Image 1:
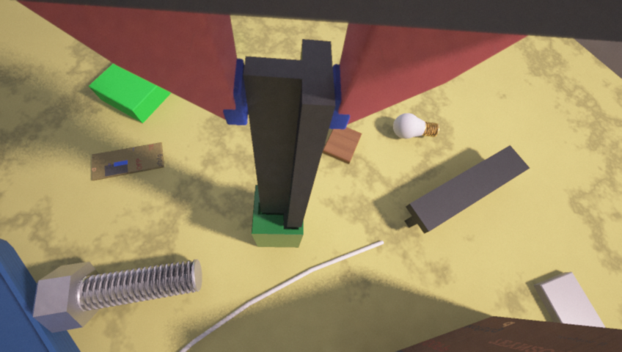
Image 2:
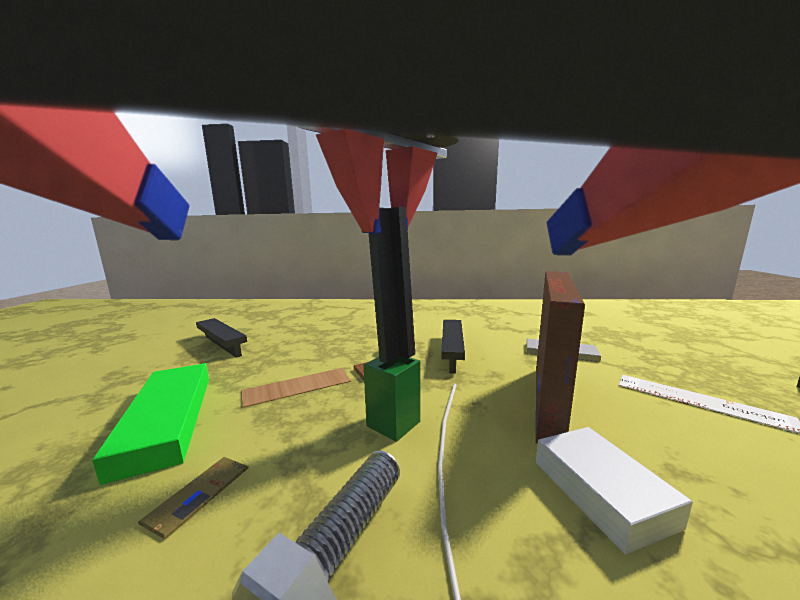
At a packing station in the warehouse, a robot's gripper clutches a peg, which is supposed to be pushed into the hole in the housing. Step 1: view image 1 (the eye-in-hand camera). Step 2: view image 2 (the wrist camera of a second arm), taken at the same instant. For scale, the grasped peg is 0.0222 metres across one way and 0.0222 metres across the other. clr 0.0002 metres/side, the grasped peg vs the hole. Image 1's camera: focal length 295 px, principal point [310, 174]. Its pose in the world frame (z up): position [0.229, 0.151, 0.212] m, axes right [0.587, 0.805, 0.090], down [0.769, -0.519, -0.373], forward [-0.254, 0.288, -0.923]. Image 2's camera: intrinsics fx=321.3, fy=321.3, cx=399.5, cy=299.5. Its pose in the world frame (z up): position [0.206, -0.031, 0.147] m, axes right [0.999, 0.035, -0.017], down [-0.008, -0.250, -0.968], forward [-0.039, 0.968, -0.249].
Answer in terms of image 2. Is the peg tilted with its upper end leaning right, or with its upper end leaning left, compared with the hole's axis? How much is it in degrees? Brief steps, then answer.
Lower end at [393, 356]
50 mm back along its center line: [387, 286]
If it were straight, that would be at [391, 287]
The difference has a component of 3.8 px left
At about 1.5 px/mm, that's 3.8 / 1.5 = 2.5 mm
Its upper end leans asin(2.5 / 50) = 3° that way, so its lower end points right
=> left, 3 degrees

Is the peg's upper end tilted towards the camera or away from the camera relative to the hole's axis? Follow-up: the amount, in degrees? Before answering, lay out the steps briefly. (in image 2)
If it were straight, the peg would be seen about 66° from end-on
It's seen about 69° from end-on
Its upper end leans 69 - 66 = 3° away from the camera, so its lower end points towards the camera
=> away, 3 degrees
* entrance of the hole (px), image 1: [278, 208]
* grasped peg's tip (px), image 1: [281, 207]
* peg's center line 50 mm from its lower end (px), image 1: [284, 164]
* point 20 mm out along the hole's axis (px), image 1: [278, 198]
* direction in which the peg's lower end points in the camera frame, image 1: [-0.10, 0.44, 0.89]
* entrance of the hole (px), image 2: [392, 362]
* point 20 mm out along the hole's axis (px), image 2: [391, 335]
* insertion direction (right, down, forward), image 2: [0.02, 0.97, 0.25]
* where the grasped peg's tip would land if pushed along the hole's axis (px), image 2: [393, 361]
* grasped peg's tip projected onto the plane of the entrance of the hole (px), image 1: [281, 208]
